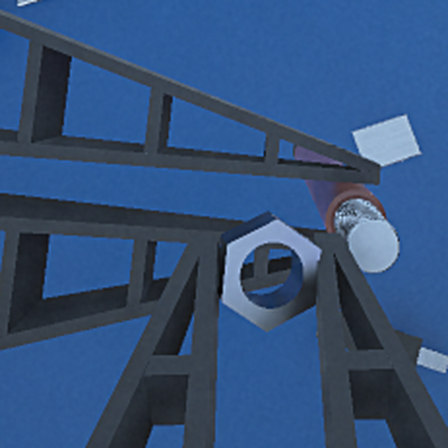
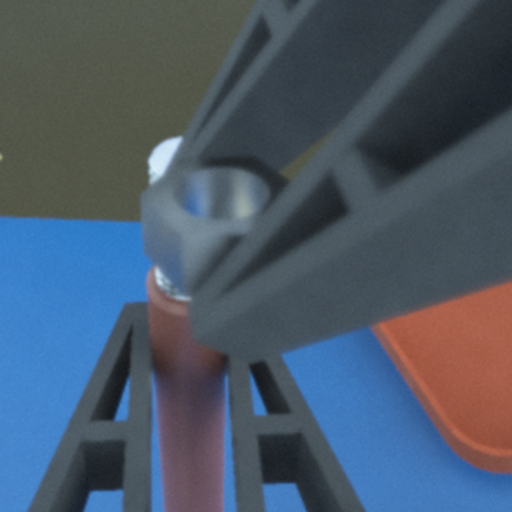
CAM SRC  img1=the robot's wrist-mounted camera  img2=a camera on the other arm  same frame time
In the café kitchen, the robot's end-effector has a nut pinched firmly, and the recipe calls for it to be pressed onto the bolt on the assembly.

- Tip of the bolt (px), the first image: (373, 246)
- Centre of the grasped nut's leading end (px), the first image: (262, 262)
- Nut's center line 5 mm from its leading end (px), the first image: (271, 275)
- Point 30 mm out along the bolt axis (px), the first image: (436, 337)
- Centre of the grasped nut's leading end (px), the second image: (221, 253)
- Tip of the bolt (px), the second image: (183, 157)
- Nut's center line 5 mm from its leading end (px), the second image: (221, 193)
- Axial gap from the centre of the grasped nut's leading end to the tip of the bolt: 1.4 mm
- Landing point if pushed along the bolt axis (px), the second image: (221, 266)
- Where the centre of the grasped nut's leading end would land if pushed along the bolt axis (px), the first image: (262, 259)

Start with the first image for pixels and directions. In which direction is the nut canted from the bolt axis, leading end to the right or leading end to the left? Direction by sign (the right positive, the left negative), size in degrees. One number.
-11

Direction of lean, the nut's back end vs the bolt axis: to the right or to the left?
Right

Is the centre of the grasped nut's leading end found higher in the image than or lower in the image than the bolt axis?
Lower

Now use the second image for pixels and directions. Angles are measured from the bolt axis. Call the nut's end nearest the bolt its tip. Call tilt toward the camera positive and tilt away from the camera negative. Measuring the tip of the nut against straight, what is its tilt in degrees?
+11°
